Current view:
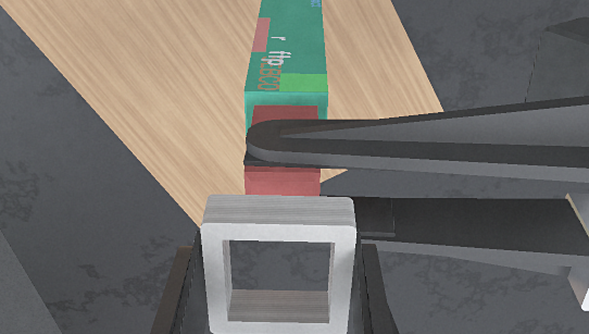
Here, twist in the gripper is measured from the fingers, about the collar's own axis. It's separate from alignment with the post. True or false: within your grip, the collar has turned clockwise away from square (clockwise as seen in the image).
True
